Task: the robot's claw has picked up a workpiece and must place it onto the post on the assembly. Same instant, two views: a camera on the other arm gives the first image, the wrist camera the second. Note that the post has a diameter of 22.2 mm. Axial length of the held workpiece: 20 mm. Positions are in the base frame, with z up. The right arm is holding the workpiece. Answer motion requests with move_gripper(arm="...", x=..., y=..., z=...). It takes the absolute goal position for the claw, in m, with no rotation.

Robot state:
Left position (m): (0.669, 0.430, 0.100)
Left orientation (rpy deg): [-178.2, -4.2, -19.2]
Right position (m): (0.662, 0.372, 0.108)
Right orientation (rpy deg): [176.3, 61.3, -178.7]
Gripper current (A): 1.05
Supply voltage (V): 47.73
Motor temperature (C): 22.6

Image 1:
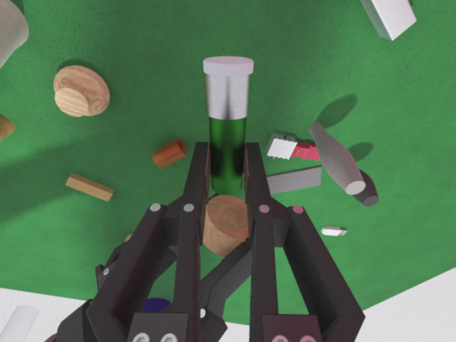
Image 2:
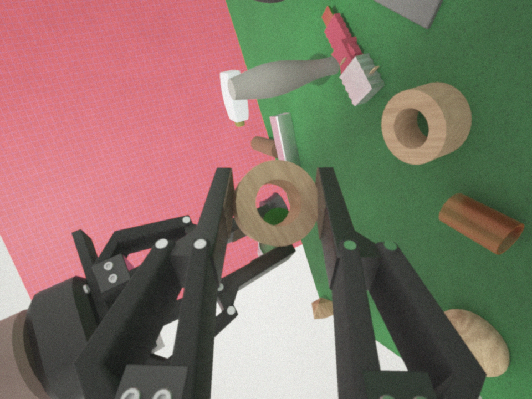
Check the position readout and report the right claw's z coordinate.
0.108
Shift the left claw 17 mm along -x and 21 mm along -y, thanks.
move_gripper(arm="left", x=0.652, y=0.409, z=0.100)
